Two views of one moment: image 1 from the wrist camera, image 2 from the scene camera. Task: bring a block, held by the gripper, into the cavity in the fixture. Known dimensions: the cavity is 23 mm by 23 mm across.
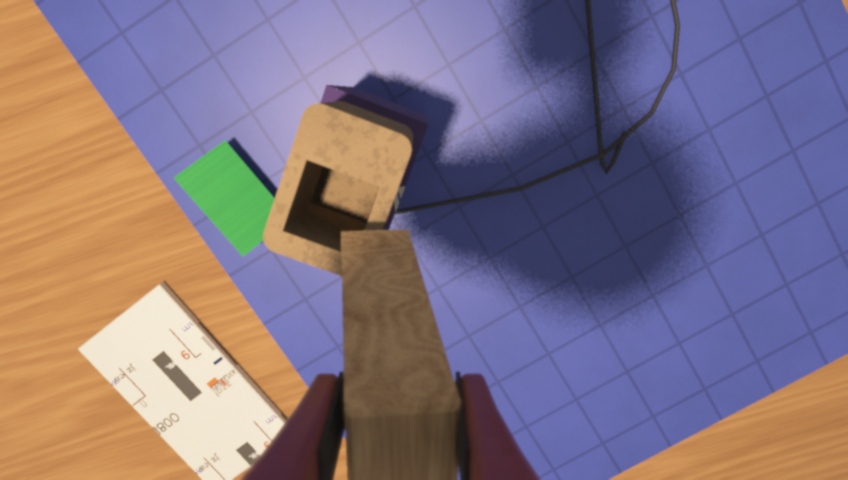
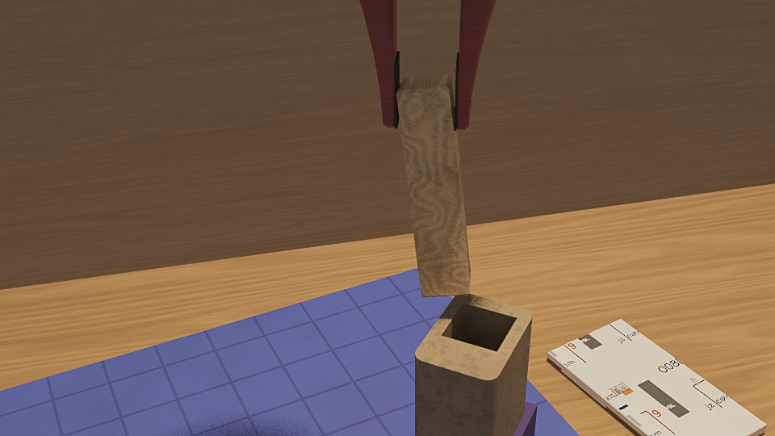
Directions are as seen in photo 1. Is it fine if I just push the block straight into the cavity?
Not yet. Swing the block's rear end 7° to the left and 8° toward the top of the picture, pivoting on its tip. Roll it 21° clockwise, as seen from its rear end. Shift the block 13.6 mm to the left and 13.2 mm toward the top of the picture. Then push it straight in.
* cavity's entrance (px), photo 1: x=331, y=209
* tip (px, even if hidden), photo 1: x=375, y=259
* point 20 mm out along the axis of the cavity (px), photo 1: x=320, y=222
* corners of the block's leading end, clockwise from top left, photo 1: x=344, y=233, x=404, y=231, x=404, y=285, x=346, y=287
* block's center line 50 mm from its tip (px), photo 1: x=388, y=350
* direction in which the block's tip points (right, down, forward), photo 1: [-0.13, -0.36, 0.92]
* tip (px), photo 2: x=446, y=286
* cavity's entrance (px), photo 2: x=479, y=326
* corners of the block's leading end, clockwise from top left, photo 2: x=426, y=277, x=468, y=275, x=467, y=294, x=424, y=297
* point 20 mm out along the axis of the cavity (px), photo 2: x=481, y=285
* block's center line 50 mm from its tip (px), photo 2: x=433, y=169
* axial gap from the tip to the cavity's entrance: 9.3 mm
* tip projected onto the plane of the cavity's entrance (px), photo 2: x=446, y=304
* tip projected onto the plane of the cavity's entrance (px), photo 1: x=377, y=251
